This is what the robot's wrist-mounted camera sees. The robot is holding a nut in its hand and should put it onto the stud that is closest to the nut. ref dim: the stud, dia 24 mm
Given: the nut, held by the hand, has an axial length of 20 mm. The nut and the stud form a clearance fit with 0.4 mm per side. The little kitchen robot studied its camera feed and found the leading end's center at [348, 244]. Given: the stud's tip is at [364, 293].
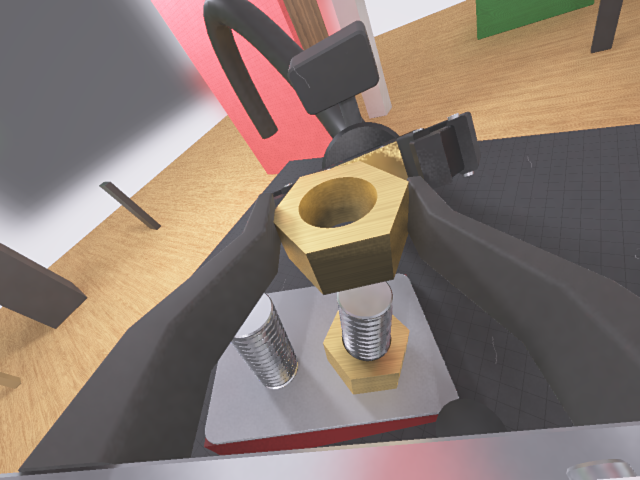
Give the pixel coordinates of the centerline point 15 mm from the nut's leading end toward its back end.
[340, 213]

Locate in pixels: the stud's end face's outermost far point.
[362, 273]

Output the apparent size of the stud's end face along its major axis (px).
53

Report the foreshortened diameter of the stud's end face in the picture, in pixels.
43

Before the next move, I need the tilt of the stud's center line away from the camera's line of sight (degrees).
36

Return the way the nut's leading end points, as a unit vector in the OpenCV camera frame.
[0.24, 0.69, 0.69]

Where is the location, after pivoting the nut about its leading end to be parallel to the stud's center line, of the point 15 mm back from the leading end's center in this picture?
[345, 211]

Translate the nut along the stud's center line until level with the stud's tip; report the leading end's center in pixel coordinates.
[352, 288]

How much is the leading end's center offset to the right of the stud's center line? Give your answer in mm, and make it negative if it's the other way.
-5.0

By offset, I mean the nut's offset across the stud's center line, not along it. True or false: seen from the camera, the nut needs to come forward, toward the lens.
True

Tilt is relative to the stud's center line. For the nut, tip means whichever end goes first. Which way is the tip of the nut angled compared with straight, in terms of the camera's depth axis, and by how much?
Away from the camera, 3°

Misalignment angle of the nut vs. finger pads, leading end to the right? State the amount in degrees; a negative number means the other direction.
9
